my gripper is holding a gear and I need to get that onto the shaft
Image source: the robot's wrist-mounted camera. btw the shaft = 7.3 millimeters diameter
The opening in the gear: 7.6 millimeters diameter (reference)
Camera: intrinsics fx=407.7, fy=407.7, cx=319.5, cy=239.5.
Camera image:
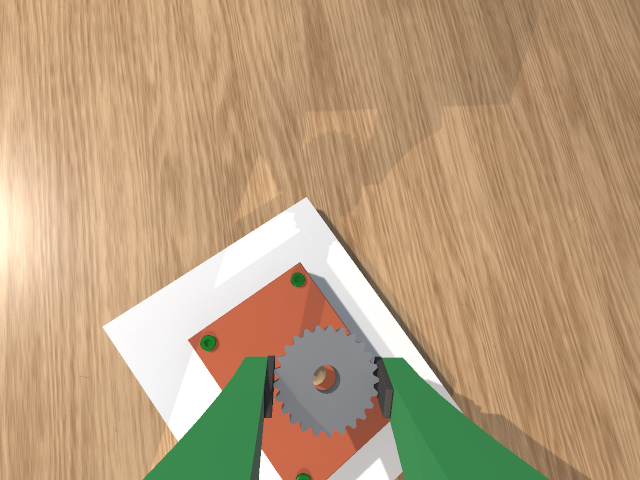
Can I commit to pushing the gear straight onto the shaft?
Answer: No. Swing the gear's rear end 8 deg to the right, pivoting on its leading end. Then guide it straight on.

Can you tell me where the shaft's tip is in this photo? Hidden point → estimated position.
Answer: (315, 373)

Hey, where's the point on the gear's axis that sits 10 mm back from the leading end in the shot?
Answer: (326, 378)

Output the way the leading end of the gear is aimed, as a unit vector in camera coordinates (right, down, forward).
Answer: [-0.08, 0.26, 0.96]

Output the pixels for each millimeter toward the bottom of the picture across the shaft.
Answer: 3.2

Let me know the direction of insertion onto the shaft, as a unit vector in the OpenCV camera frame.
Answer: [-0.21, 0.23, 0.95]

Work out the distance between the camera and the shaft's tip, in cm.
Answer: 14.1 cm

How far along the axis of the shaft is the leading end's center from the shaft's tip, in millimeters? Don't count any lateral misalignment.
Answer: Can't tell exactly from nearly end-on: roughly 3 to 18 mm. A look from the side would help.

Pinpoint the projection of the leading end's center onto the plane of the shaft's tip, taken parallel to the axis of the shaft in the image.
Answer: (315, 373)

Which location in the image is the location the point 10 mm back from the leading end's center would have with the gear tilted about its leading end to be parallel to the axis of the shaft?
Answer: (330, 379)

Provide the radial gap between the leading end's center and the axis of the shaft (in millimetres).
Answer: 0.1 mm
